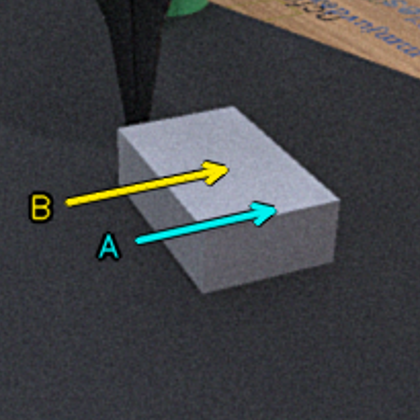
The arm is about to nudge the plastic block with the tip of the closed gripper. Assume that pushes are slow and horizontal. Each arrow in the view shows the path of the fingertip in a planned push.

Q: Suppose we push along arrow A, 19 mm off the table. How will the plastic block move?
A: It slides, and turns counterclockwise by about 35° (seen from above).
